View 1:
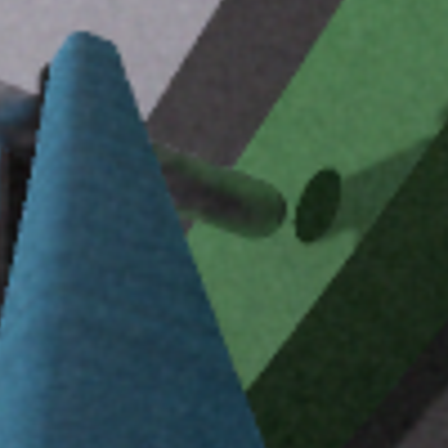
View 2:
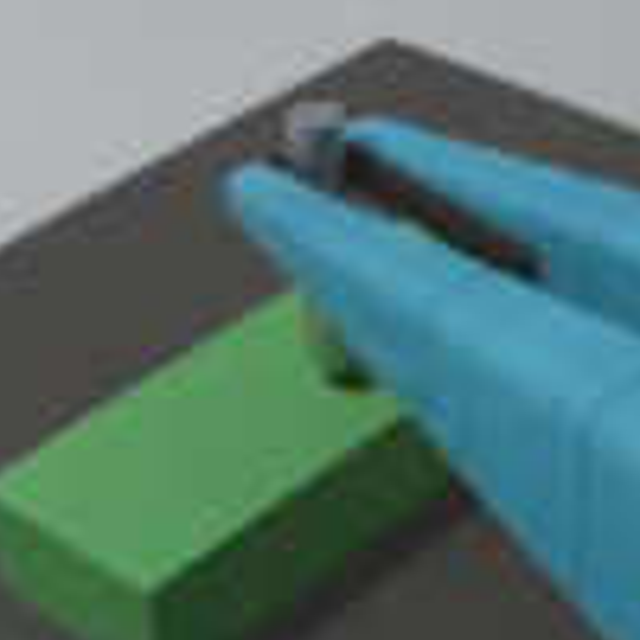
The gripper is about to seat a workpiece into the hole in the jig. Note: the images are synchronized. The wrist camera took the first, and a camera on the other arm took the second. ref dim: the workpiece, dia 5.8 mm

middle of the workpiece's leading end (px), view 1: x=280, y=218
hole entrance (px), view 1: x=317, y=205
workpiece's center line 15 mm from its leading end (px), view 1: x=146, y=169
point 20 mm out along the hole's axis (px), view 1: x=136, y=138
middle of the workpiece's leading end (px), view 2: x=334, y=367
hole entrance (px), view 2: x=358, y=372
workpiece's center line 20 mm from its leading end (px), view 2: x=323, y=217
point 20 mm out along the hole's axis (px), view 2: x=348, y=224
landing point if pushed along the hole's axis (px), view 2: x=335, y=382
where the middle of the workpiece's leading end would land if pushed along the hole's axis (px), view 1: x=299, y=224
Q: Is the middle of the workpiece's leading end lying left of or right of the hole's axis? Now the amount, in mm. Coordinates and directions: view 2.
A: 3 mm left
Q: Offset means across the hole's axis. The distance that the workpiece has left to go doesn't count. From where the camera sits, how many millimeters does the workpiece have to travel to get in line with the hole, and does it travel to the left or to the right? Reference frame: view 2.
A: 3 mm, to the right
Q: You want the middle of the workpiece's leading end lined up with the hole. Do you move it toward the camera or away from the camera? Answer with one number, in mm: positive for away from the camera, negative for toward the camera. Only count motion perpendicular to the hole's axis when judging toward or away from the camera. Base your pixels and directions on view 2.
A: 2
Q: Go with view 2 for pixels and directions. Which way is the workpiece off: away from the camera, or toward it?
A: toward
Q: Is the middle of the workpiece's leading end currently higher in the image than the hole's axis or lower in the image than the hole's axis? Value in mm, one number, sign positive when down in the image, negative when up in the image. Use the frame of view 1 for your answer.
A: 2
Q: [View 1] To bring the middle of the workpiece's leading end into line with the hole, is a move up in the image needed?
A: yes
